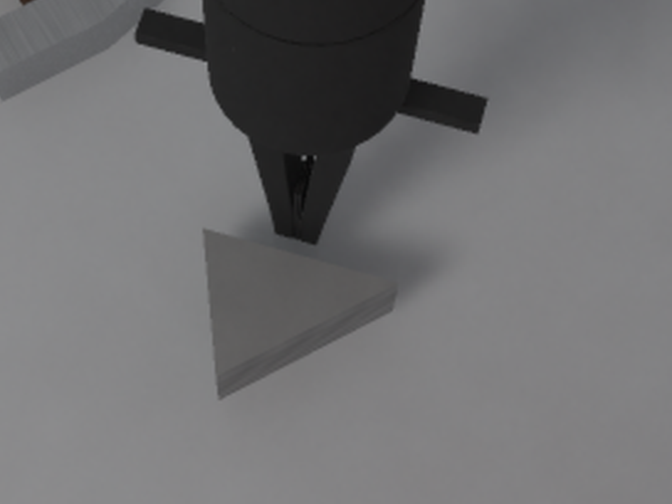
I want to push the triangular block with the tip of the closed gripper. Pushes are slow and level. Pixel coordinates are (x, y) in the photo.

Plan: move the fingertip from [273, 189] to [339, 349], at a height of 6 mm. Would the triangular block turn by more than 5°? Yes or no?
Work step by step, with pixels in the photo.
In the photo, it goes mostly down.
The center of mass is at [272, 308]. Projected to the push's height, it's at [272, 317].
The push's line passes right of the center of mass.
Pushing down, right of the center of mass, turns it clockwise.
Answer: Yes
